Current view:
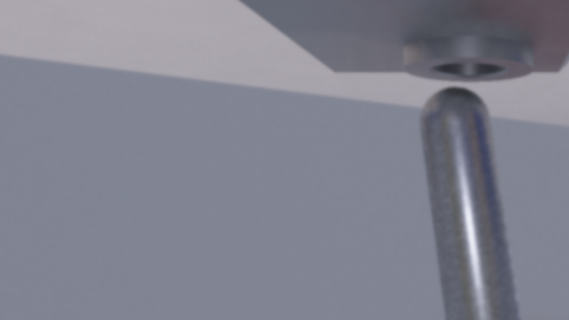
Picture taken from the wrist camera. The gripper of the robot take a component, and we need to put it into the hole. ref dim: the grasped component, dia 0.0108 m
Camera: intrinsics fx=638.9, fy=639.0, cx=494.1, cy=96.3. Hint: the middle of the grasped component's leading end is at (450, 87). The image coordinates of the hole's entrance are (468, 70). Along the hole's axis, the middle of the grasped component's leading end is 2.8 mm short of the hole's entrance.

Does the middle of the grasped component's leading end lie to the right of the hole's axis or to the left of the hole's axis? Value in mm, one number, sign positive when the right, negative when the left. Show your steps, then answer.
Tip at (450, 87), hole at (468, 70)
Gap along the axis ≈ 2.8 mm
Pushed straight in, it lands at (450, 69)
Its miss has a component of 18.3 px to the left
Scale that way ≈ 6.52 px/mm
Offset = 18.3 / 6.52 = 2.8 mm
So: -2.8
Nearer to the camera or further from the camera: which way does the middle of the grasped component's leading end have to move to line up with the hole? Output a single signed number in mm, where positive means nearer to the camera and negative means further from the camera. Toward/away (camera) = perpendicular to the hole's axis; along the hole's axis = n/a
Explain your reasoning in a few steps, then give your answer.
Tip at (450, 87), hole at (468, 70)
Gap along the axis ≈ 2.8 mm
Pushed straight in, it lands at (450, 69)
Its miss has a component of 0.7 px nearer to the camera
Scale that way ≈ 1.23 px/mm
Offset = 0.7 / 1.23 = 0.6 mm
So: -0.6
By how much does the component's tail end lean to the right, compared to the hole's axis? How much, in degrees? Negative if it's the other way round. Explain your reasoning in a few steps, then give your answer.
Tip at (450, 87)
30 mm back along its center line: (478, 289)
If it were straight, that would be at (448, 291)
The difference has a component of 30.4 px to the right
At about 6.88 px/mm, that's 30.4 / 6.88 = 4.4 mm
Its tail end leans asin(4.4 / 30) = 8° that way, so its tip points to the left
So: 8
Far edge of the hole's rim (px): (468, 77)
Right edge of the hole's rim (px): (505, 71)
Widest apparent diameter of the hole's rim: 74 px
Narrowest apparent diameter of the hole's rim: 14 px
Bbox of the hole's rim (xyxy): [431, 63, 505, 77]
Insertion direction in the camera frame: [0.00, -0.99, 0.15]
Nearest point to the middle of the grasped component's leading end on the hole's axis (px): (468, 88)
